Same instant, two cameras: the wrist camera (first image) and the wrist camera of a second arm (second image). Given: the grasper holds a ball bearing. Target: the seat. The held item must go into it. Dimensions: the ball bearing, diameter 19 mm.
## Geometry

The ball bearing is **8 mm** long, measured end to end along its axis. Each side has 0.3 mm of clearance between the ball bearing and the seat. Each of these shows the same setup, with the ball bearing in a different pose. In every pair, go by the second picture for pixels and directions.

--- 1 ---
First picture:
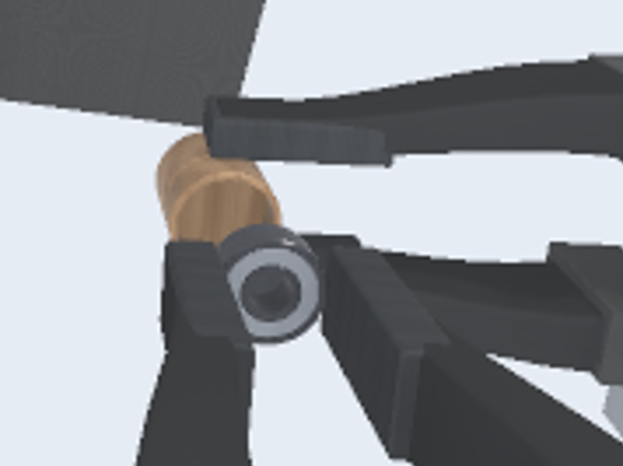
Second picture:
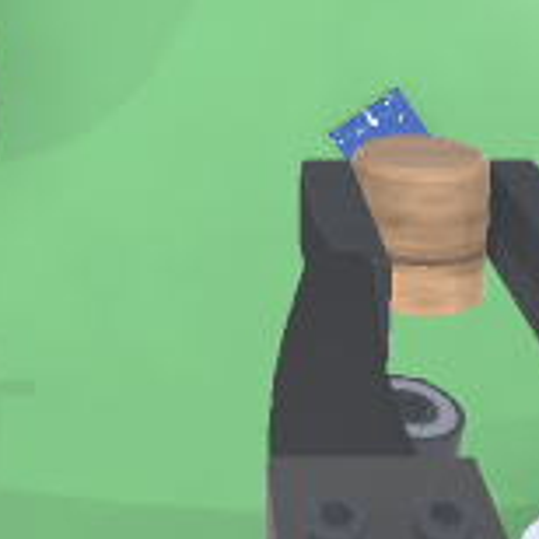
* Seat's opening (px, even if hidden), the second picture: (415, 287)
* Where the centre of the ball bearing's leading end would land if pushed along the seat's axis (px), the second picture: (413, 293)

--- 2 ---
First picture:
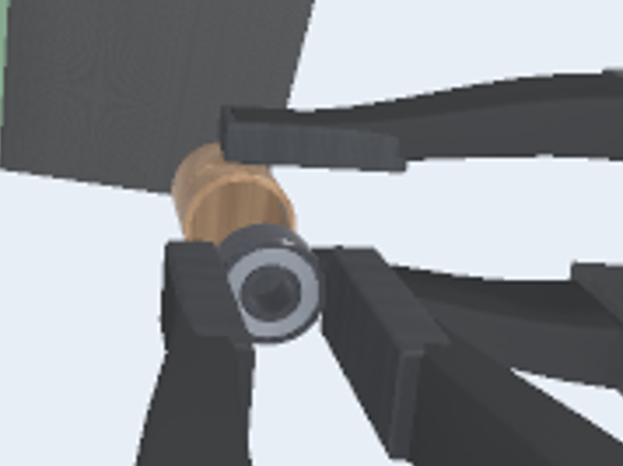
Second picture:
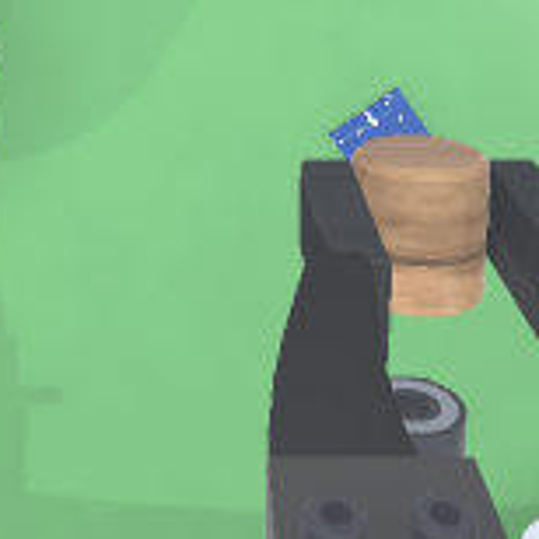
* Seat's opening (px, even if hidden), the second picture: (415, 287)
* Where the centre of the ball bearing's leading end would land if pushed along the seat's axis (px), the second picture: (415, 287)

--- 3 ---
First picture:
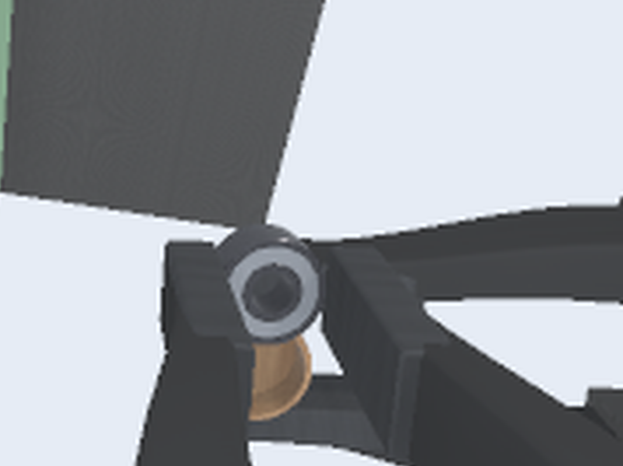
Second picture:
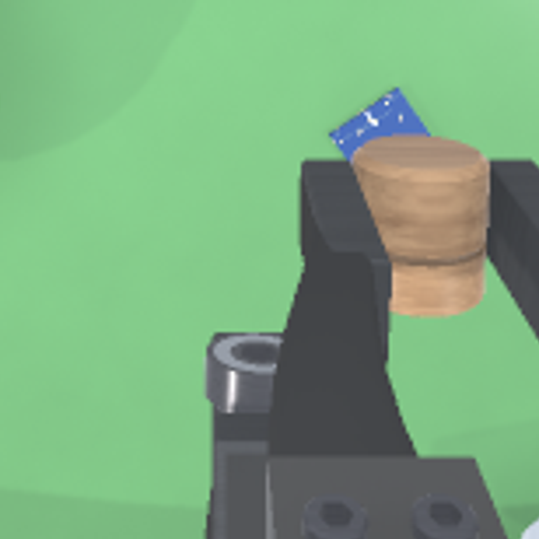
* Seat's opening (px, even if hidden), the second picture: (415, 287)
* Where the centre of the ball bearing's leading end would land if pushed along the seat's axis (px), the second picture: (260, 276)
